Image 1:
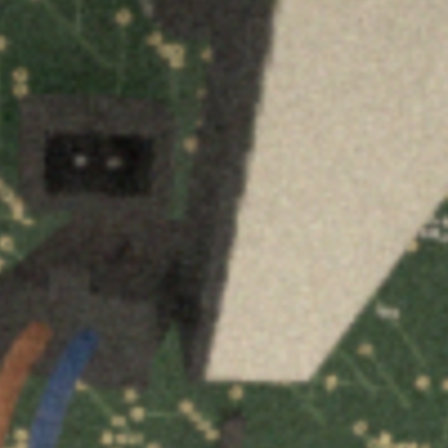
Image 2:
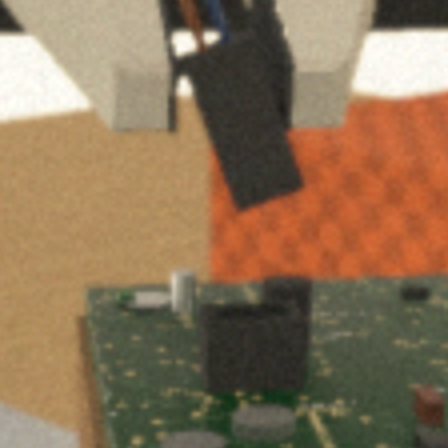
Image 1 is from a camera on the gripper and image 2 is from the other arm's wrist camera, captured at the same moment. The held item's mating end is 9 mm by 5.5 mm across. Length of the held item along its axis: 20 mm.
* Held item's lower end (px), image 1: (139, 247)
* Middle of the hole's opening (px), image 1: (99, 164)
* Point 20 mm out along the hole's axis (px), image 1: (126, 224)
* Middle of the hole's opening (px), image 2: (252, 311)
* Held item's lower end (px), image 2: (269, 196)
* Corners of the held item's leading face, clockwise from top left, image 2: (233, 204), (299, 179), (306, 188), (238, 215)
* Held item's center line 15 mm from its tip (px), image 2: (229, 86)
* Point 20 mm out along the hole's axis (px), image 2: (253, 158)
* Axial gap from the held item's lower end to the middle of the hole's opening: 15.6 mm
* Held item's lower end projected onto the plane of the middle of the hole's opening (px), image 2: (268, 317)
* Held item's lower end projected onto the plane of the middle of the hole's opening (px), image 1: (116, 198)

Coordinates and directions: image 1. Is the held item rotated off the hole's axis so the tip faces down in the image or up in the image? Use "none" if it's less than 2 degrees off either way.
none

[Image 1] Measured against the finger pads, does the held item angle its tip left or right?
Right

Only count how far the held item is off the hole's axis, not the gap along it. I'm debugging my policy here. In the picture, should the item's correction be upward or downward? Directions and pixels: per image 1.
Upward

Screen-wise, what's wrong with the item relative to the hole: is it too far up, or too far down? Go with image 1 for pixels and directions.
It's too far down on the screen.

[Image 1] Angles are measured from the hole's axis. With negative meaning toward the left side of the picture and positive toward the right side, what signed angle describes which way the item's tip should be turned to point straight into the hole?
-20°

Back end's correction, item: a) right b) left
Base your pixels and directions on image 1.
a

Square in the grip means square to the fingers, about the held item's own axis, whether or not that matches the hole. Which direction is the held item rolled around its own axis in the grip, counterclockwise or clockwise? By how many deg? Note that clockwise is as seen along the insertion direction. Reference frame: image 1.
0 degrees

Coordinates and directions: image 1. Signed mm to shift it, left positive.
1.7 mm

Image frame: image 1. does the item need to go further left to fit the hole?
yes

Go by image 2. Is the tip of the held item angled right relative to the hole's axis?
Yes

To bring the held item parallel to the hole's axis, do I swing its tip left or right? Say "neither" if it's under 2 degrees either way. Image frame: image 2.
Left

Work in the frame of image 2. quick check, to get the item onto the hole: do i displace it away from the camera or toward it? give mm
away from the camera, 2.7 mm

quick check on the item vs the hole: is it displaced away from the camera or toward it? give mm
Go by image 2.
toward the camera, 2.7 mm

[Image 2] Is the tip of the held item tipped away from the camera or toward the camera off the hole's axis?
Away

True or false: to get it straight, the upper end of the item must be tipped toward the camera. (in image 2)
False

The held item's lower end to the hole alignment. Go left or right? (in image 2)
Left
